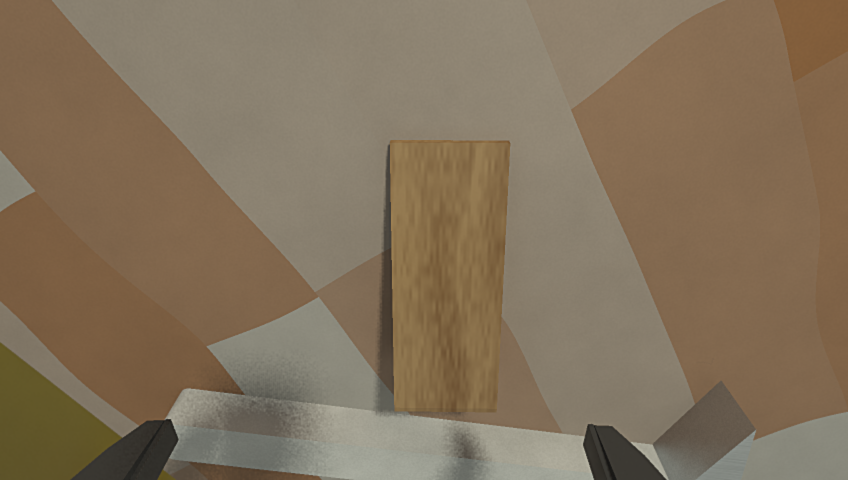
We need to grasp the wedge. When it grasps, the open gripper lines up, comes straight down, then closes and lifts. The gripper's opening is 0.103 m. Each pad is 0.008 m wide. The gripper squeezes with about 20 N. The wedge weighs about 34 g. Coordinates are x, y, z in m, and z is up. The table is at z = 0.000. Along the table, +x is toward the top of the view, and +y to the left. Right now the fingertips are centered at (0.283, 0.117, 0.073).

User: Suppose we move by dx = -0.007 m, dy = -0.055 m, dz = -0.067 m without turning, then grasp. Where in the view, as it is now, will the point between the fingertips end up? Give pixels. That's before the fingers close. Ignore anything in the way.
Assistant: (540, 297)

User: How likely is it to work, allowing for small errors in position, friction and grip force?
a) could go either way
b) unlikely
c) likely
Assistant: b

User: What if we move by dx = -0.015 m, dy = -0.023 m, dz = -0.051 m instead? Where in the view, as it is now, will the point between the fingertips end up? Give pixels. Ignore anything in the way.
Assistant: (459, 342)

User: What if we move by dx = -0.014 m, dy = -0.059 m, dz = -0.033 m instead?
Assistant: (571, 378)

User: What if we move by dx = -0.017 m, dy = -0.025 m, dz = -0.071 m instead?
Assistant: (460, 311)
